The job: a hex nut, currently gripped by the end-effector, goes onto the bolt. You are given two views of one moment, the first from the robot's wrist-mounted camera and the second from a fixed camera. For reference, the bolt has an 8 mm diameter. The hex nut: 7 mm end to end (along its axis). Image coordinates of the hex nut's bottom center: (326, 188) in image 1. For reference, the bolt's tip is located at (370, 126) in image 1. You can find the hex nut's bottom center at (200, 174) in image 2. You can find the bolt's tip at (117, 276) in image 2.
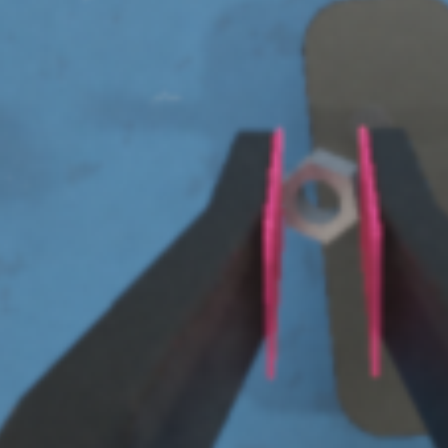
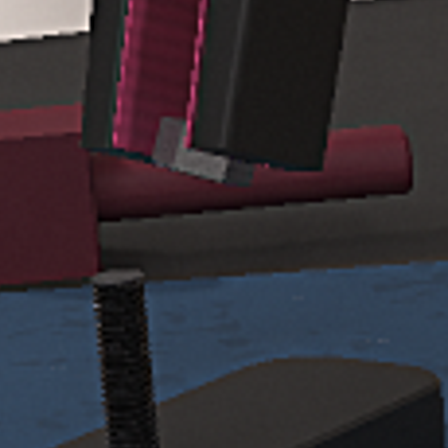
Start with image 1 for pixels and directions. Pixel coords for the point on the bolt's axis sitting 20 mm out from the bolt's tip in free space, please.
(367, 123)
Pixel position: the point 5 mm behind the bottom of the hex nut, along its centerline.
(320, 198)
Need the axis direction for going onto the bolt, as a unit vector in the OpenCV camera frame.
[0.06, 0.09, 0.99]
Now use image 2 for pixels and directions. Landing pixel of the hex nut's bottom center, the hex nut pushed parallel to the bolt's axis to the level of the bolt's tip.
(208, 263)
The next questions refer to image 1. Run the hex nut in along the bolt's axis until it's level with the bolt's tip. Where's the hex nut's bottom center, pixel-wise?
(331, 185)
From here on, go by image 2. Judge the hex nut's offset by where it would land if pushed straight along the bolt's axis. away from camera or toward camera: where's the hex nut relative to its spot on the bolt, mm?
away from camera, 2.5 mm
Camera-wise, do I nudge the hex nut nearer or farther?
nearer
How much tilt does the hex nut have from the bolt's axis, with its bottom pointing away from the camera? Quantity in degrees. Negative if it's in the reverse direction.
-7
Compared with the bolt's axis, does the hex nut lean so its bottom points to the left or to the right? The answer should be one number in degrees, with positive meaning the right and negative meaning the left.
-20
